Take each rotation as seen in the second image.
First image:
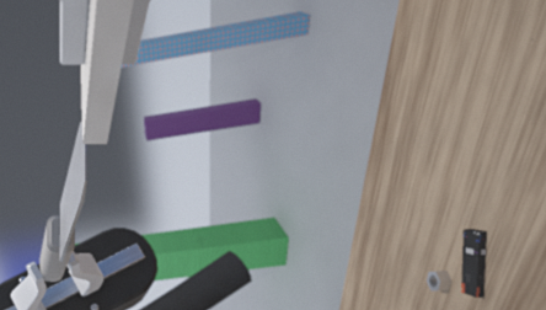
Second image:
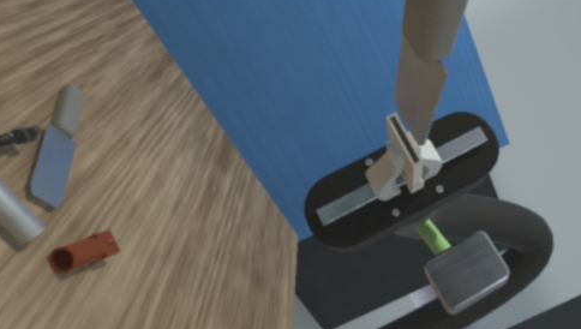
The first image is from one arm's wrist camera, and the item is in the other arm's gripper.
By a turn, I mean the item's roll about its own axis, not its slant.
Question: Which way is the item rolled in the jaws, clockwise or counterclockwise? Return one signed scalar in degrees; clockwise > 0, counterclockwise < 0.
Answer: -28
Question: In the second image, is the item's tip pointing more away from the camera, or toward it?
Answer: Away
